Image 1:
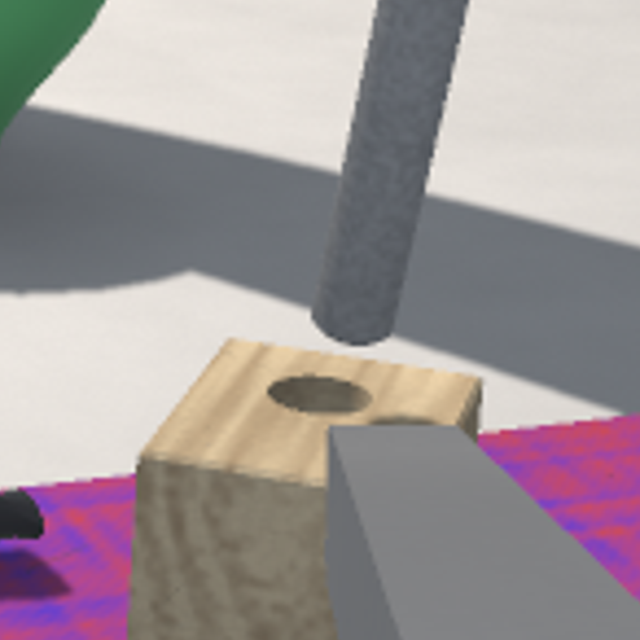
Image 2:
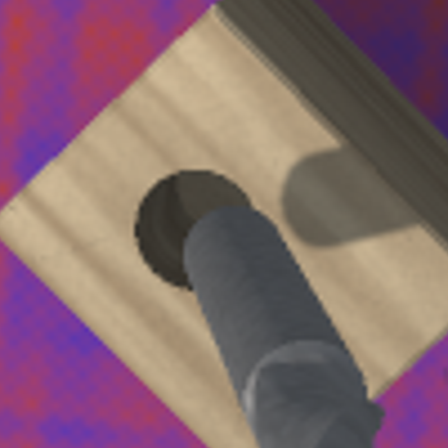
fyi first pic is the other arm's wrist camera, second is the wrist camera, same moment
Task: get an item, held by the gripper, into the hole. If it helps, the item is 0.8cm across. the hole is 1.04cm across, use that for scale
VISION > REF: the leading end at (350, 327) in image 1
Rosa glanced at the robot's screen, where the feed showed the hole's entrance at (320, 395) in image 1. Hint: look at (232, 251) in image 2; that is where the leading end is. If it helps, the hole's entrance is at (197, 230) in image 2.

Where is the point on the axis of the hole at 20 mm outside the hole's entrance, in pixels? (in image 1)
(335, 201)

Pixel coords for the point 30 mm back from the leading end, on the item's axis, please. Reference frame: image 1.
(411, 53)

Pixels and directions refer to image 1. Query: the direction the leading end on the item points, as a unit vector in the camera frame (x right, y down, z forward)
[-0.14, 0.87, 0.47]

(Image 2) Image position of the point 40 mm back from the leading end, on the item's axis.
(306, 400)

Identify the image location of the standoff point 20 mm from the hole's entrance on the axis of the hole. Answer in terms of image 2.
(158, 283)

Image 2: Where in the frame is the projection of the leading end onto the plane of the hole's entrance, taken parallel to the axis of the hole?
(246, 230)

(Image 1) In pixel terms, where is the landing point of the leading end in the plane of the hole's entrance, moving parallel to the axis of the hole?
(343, 409)

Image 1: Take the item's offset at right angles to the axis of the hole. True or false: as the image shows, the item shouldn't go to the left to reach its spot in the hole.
False

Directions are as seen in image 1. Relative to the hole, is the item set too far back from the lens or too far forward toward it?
Too far forward toward the lens, 3 mm.

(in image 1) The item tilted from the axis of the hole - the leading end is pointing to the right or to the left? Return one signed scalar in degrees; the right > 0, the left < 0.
-7

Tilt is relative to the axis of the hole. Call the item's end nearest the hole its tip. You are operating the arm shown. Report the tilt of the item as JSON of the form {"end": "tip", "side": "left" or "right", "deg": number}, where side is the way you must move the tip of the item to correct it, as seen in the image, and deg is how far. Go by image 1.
{"end": "tip", "side": "right", "deg": 7}

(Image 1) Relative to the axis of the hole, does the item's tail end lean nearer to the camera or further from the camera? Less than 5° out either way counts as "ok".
nearer
